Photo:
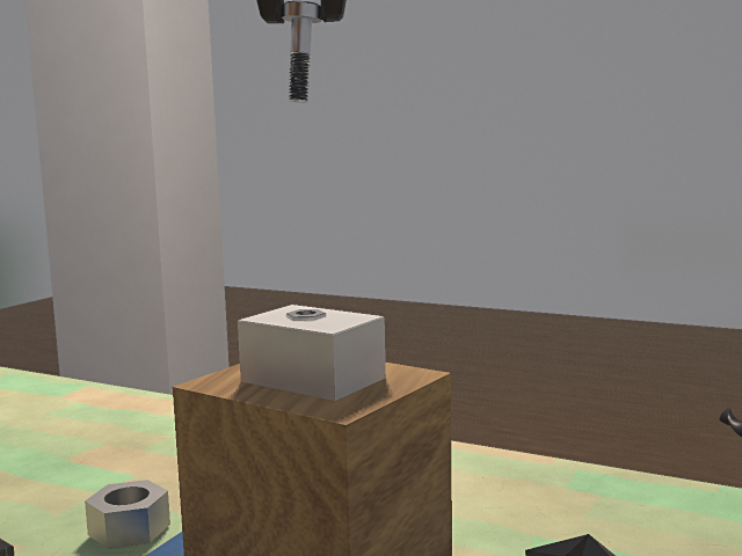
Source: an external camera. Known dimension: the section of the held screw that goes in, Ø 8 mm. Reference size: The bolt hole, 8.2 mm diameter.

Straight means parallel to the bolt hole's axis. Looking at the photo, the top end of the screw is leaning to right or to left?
right

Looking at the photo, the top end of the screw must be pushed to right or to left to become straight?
left
